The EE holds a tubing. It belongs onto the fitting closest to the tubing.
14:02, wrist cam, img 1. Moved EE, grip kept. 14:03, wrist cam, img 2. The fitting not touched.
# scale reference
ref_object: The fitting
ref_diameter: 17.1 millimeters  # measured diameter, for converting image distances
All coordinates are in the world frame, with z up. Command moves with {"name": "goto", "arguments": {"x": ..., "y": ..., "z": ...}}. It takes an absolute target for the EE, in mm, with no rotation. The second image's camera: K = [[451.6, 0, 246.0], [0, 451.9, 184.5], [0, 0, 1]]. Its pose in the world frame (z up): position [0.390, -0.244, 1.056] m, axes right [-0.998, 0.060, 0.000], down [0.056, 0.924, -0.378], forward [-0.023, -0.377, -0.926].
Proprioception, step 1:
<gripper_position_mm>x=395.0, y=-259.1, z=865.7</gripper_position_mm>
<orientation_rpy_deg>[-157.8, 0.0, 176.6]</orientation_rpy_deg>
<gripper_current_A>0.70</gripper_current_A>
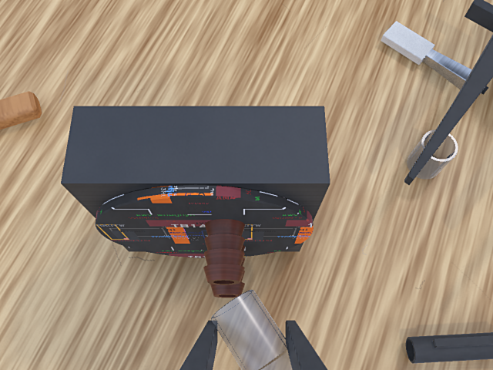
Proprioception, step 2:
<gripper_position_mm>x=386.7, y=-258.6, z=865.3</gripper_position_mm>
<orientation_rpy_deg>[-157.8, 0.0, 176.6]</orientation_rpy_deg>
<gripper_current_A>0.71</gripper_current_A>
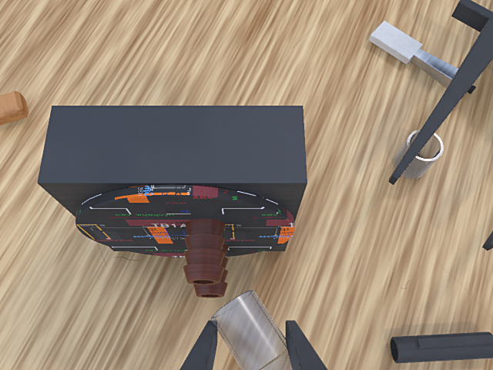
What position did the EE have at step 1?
x=395.0, y=-259.1, z=865.7
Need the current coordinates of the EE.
x=386.7, y=-258.6, z=865.3
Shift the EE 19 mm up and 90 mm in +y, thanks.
{"name": "goto", "arguments": {"x": 386.7, "y": -168.6, "z": 884.3}}
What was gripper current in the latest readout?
0.71 A
